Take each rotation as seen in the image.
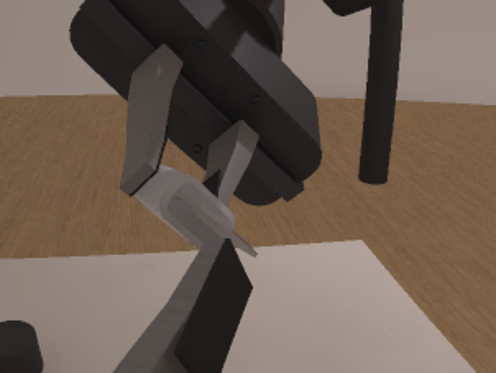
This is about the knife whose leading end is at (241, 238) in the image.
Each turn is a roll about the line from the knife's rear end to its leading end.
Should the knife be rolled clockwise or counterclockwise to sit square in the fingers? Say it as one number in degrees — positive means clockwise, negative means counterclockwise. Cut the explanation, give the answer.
-4
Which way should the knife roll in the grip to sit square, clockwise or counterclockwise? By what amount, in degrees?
Counterclockwise, 4°
